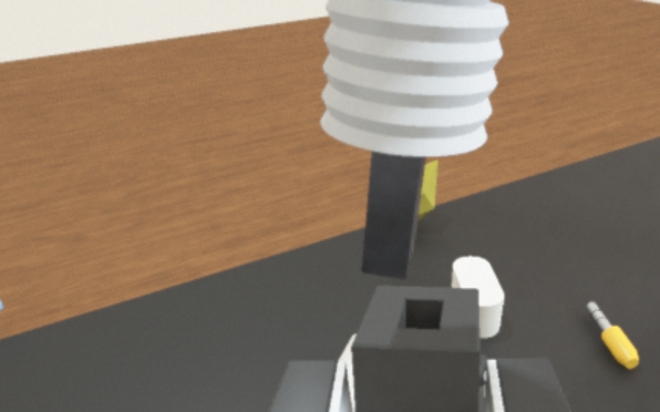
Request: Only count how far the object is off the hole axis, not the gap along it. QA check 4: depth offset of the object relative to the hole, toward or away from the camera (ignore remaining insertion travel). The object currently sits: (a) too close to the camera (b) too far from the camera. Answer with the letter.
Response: a
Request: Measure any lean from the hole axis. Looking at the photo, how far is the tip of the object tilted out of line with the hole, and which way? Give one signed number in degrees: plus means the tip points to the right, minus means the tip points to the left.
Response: -8°
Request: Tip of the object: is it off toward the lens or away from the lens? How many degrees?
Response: Away from the lens, 9°
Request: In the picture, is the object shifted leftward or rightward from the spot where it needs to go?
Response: It's shifted leftward.
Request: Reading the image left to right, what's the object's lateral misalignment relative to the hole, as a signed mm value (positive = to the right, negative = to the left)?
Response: -4.7 mm
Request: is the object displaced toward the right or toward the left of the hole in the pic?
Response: toward the left
